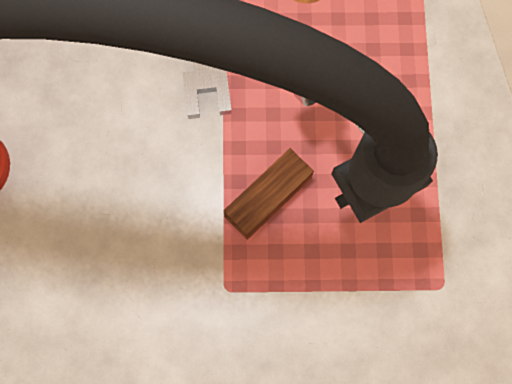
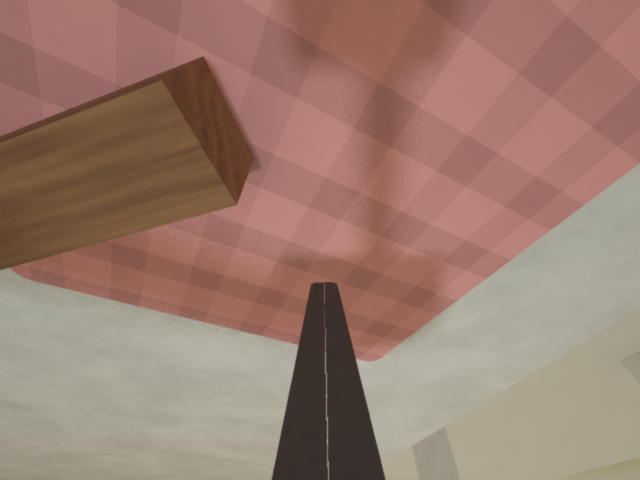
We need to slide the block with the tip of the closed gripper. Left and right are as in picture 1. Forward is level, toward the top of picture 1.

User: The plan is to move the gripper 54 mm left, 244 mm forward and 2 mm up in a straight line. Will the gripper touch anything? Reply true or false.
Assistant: false
